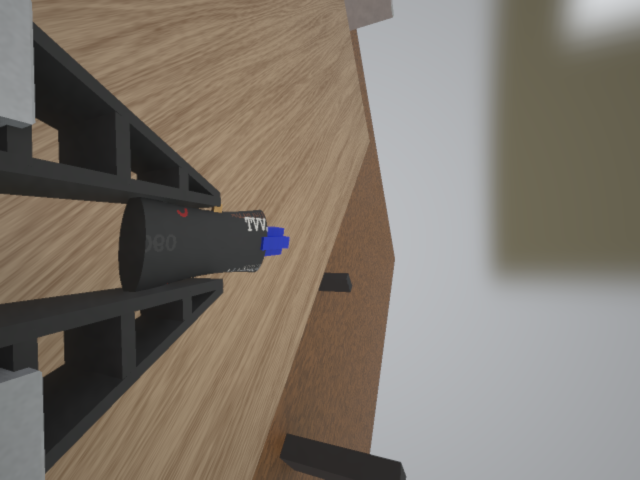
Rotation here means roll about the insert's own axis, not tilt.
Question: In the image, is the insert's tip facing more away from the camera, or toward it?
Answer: Away
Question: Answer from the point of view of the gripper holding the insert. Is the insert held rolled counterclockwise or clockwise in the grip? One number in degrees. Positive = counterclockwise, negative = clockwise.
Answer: -10
